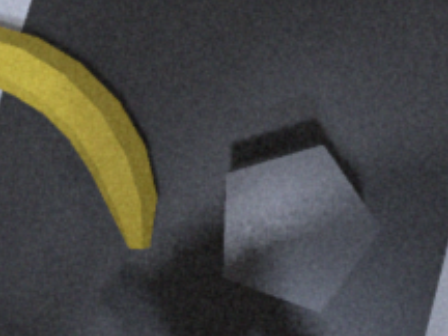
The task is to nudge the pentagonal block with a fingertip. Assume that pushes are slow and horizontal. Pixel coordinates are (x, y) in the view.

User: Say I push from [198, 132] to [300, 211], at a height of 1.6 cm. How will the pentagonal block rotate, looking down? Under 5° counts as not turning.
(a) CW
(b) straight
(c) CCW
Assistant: b
